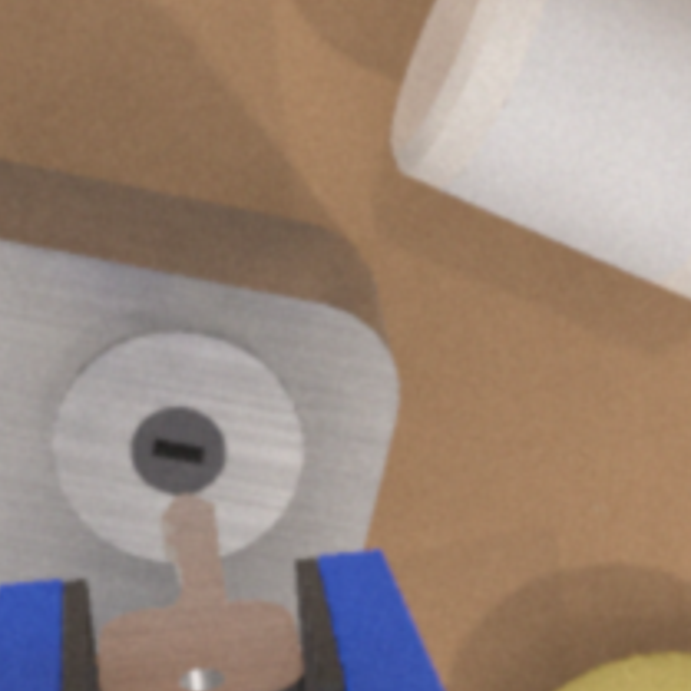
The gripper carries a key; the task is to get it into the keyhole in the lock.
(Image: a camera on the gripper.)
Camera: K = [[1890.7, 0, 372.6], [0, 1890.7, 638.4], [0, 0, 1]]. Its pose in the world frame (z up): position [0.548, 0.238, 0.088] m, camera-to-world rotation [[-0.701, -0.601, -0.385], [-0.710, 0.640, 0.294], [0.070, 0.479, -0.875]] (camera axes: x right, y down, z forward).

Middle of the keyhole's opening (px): (178,451)
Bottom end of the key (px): (185,503)
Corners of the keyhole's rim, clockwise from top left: (154,437), (206,447), (202,465), (151,455)
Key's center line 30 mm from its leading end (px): (197,635)
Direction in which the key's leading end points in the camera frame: [-0.13, -0.48, 0.87]
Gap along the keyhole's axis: 33 mm
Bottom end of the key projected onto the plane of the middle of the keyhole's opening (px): (189,391)
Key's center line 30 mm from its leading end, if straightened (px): (179,636)
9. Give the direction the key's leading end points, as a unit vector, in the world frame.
[0.04, 0.04, -1.00]
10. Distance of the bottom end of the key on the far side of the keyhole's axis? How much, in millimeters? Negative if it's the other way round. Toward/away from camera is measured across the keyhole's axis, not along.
-8
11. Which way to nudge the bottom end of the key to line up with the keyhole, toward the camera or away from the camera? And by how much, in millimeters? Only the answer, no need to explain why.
Away, 8 mm
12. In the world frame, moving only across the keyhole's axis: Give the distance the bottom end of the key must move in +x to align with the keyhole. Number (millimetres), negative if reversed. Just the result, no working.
-4
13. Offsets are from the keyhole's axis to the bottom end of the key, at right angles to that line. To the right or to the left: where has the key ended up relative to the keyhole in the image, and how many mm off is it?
To the right, 1 mm
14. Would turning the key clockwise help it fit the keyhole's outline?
Yes.
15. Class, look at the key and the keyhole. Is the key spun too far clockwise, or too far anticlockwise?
anticlockwise
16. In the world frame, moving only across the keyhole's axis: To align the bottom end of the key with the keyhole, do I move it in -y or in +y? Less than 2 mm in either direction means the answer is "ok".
+y
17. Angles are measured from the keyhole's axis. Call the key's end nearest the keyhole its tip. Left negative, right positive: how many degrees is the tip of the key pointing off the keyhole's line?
-3.3°
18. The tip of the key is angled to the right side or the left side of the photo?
It is angled to the left side.
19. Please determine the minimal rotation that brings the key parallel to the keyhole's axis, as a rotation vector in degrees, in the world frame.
[-2, 2, 0]
